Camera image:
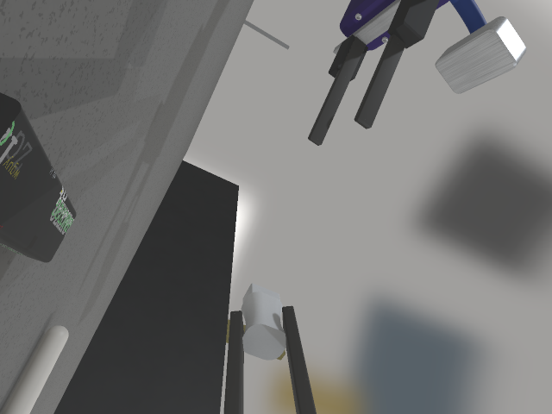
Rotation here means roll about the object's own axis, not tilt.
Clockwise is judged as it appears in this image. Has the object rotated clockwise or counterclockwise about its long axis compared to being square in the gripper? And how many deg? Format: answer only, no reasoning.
clockwise, 30°
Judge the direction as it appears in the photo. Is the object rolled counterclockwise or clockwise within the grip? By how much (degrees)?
clockwise, 30°
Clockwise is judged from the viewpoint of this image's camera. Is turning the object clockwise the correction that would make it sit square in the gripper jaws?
no
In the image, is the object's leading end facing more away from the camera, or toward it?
away
